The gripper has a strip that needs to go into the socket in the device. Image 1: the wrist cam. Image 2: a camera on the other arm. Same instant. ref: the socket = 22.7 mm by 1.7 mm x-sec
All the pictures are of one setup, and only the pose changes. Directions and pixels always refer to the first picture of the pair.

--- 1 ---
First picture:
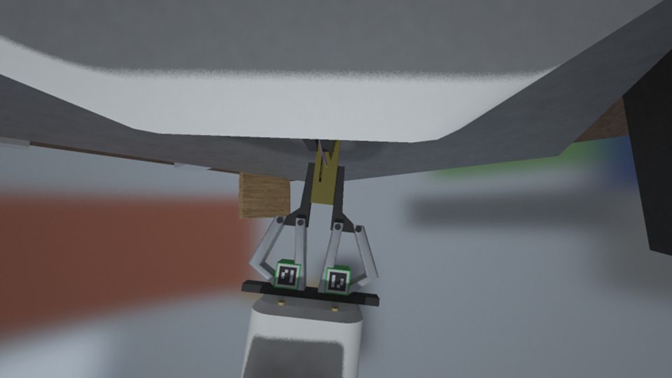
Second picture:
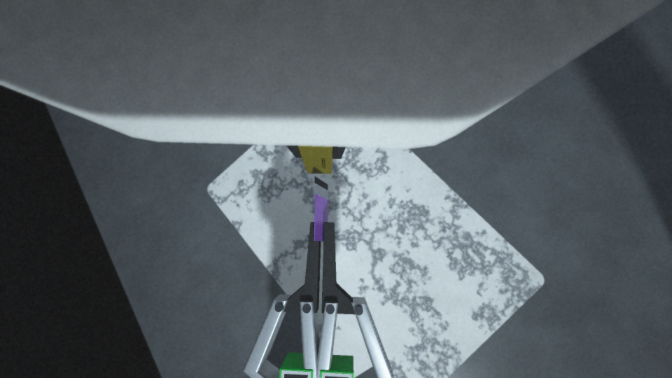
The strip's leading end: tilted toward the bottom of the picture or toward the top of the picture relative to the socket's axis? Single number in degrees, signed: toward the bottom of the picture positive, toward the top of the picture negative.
-1

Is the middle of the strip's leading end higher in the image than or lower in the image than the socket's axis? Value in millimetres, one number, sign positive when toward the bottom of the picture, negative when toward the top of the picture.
-7.9

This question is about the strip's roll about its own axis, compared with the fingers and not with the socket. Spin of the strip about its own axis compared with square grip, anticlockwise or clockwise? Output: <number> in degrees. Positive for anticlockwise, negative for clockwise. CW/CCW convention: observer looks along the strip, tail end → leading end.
+14

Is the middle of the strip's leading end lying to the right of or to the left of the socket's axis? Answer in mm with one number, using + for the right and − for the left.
+1.9

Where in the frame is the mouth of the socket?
(321, 166)

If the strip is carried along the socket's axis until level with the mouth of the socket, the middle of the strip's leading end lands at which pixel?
(324, 155)

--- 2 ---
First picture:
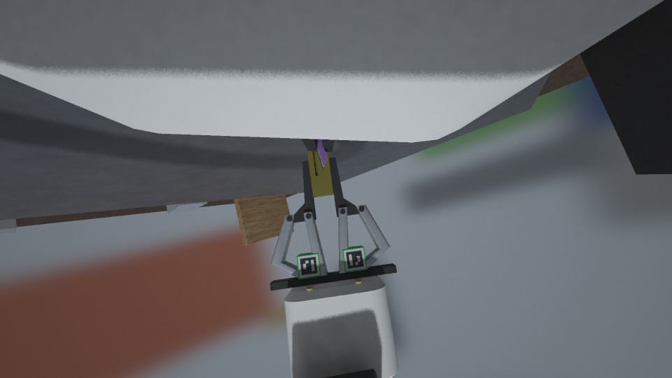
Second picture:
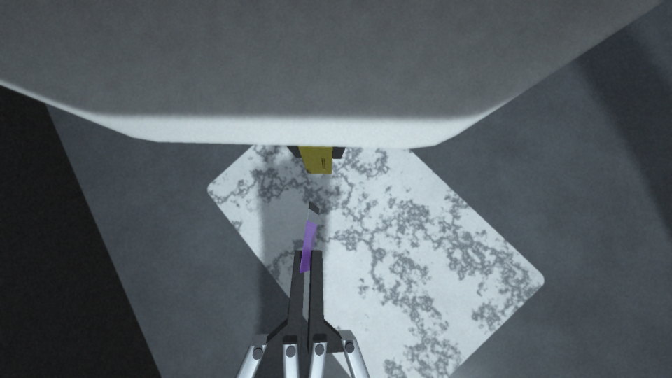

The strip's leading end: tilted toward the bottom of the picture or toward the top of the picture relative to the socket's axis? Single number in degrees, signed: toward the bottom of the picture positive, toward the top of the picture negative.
-1

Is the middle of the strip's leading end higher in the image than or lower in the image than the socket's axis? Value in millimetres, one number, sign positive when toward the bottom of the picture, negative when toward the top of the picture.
-0.6

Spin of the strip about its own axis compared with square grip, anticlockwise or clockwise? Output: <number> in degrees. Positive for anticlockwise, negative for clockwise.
+20

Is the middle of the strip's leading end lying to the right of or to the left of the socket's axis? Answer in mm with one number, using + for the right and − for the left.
+4.1

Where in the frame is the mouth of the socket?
(315, 161)

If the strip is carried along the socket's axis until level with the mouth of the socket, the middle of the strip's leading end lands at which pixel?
(320, 161)

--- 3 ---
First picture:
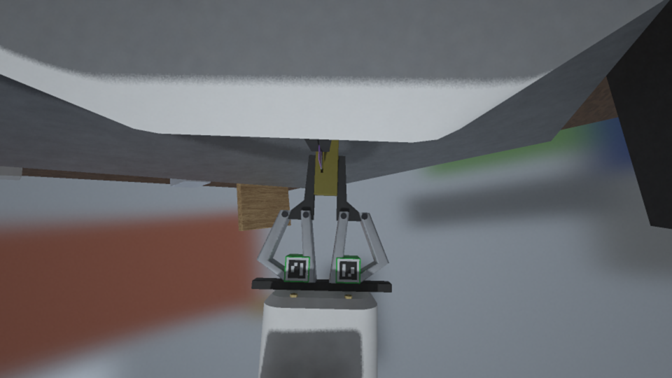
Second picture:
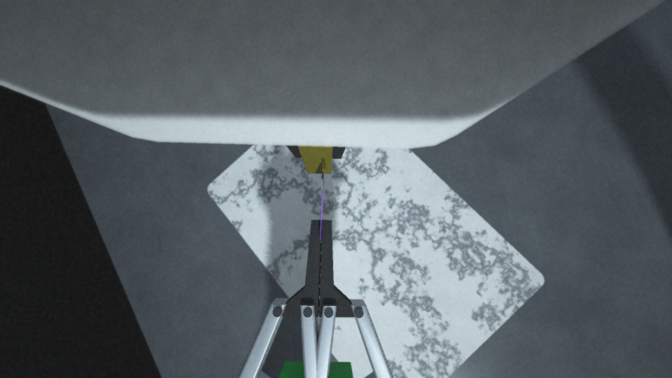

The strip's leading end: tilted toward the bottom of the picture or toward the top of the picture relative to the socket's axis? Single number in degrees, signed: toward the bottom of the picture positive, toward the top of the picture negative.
0

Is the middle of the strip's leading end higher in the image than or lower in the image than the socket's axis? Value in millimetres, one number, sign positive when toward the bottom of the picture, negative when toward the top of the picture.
0.0

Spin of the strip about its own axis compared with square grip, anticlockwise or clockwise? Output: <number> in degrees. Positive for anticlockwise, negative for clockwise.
0

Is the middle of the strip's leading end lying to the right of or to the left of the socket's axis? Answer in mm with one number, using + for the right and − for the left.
0.0

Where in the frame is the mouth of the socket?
(322, 157)

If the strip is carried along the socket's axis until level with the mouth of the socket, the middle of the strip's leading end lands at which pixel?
(322, 157)
